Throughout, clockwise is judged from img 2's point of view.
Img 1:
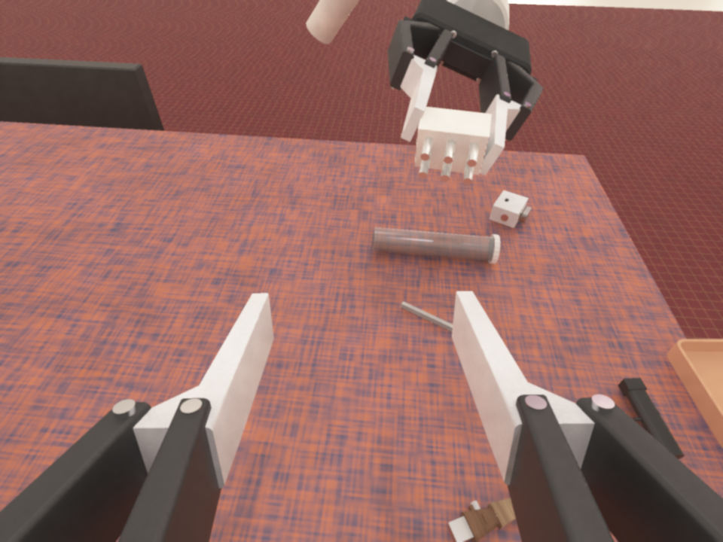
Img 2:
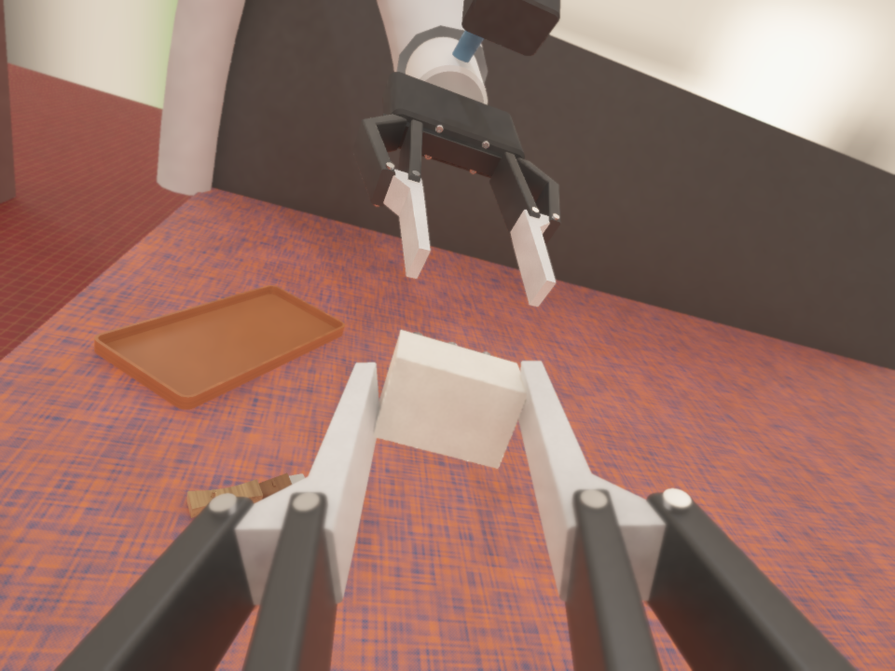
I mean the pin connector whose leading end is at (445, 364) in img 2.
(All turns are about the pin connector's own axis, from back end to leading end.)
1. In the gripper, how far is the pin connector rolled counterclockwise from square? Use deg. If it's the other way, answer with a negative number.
-18
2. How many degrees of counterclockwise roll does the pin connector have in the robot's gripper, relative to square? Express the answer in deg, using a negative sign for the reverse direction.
-18
